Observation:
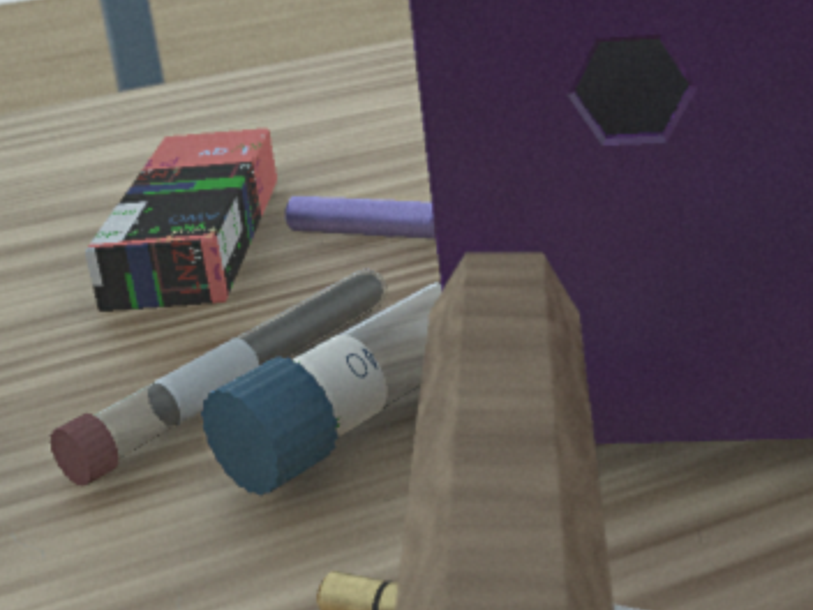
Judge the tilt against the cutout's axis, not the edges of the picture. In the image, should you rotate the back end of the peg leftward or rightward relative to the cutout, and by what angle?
Leftward, 4.9°
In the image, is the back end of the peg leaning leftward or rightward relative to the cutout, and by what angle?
Rightward, 4.9°
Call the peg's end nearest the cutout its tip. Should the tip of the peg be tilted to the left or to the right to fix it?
The tip should be tilted to the right.
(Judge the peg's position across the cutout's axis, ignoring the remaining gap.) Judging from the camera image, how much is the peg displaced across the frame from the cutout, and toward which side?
12.4 mm toward the left
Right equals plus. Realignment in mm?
12.4 mm
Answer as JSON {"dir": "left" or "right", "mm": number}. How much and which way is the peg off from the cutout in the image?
{"dir": "left", "mm": 12.4}
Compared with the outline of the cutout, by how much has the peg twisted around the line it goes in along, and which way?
Clockwise, 5.3°.
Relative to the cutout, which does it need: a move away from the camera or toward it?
toward
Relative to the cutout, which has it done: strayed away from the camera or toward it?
away
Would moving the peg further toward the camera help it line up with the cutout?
Yes
